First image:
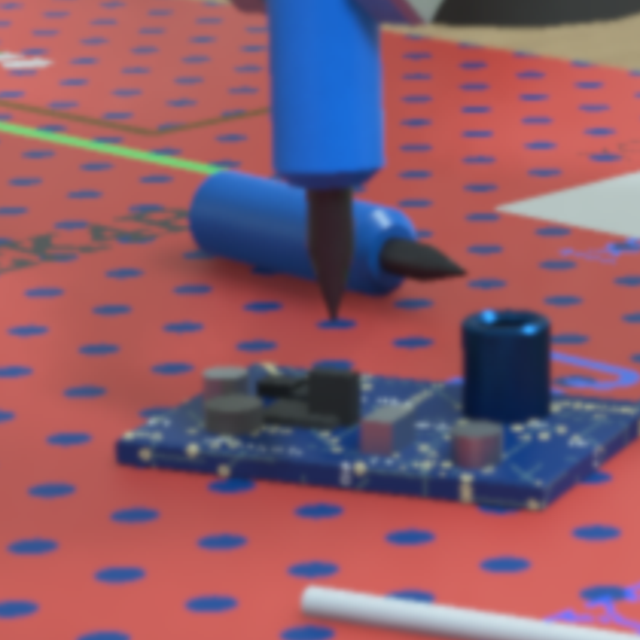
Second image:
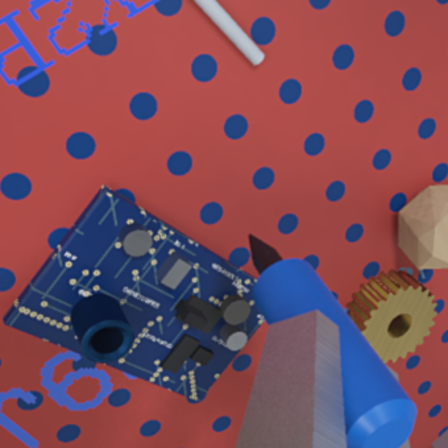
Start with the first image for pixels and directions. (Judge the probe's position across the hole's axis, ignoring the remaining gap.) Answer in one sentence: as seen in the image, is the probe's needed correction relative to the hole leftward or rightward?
Its needed correction is rightward.
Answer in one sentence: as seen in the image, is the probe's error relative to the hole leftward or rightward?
Its error is leftward.
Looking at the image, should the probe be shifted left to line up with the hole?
No
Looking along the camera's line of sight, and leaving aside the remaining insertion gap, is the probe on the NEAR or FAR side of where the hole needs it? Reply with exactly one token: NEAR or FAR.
NEAR
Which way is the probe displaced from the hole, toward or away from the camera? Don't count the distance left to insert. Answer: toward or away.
toward
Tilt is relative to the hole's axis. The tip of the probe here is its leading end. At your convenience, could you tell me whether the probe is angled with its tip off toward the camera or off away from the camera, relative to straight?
Toward
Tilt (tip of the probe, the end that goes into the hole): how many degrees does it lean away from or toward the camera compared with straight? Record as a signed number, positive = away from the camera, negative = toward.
-8°
